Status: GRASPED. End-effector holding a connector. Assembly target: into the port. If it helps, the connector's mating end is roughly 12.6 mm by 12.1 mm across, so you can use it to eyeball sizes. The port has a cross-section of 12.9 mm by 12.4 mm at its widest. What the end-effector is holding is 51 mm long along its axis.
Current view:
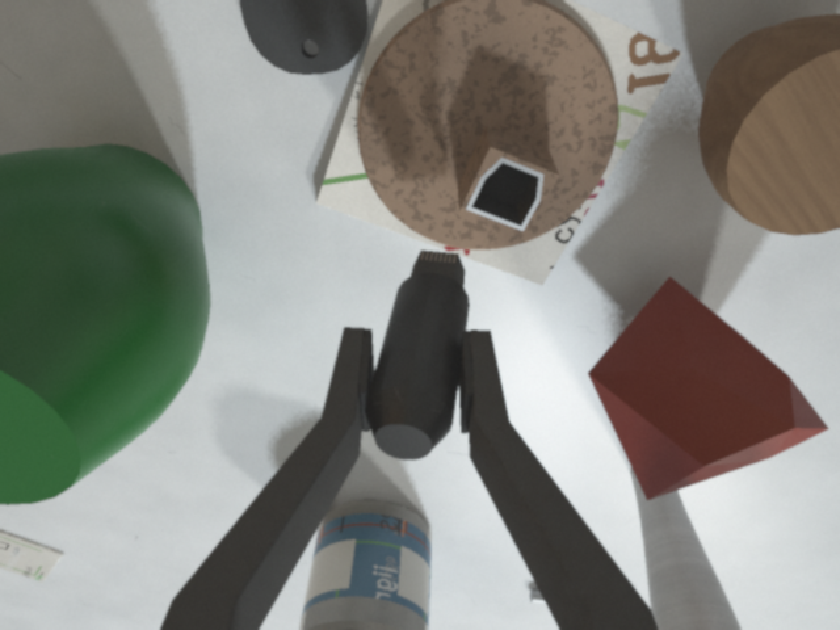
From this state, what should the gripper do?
Tilt the connector's back end 9° to the right and 6° nearer to the camera, pivoting on its tip. Roll it 21° clockwise, as seen from its back end. Shift the connector 18 mm to the right and 16 mm nearer to the camera. Then guide it straight in.
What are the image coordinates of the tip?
(439,271)
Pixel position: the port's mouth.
(508,193)
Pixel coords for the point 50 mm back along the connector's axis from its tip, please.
(404,438)
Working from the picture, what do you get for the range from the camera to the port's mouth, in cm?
14.7 cm
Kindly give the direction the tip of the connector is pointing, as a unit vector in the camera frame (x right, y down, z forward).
[0.15, -0.67, 0.73]
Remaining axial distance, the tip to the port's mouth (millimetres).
4 mm
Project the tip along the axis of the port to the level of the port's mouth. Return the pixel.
(439,262)
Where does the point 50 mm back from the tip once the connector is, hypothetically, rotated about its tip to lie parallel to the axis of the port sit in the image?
(441,417)
